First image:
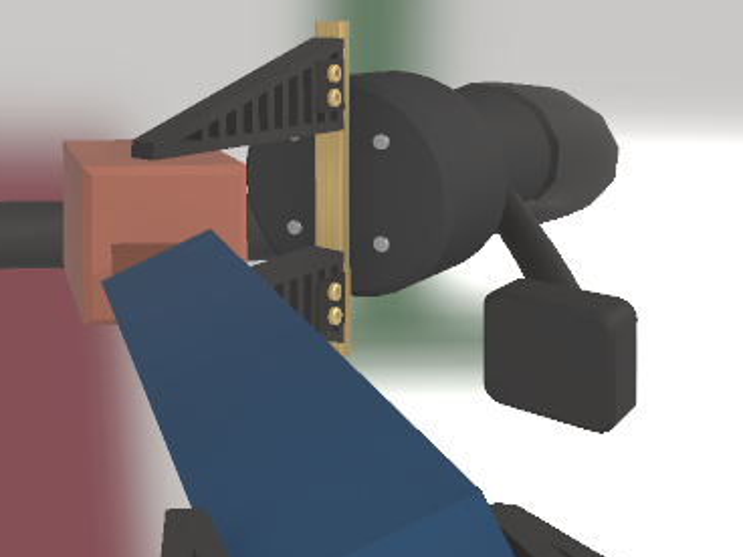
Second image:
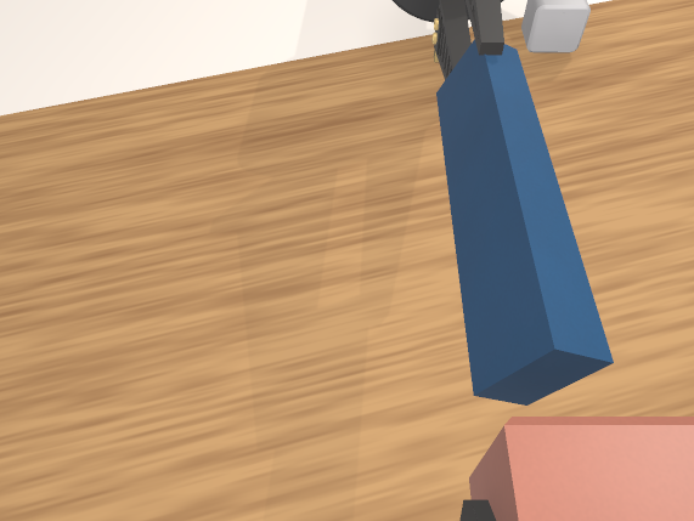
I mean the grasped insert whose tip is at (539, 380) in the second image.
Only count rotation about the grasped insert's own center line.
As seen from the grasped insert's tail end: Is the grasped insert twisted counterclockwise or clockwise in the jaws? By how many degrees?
Counterclockwise, 26°
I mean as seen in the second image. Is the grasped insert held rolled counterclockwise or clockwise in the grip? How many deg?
Clockwise, 26°
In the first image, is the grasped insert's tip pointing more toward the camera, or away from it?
Away
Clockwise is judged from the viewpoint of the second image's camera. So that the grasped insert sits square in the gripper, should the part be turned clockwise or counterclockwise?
Counterclockwise
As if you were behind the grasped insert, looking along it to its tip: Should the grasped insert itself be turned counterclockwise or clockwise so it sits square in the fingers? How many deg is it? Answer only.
Clockwise, 26°
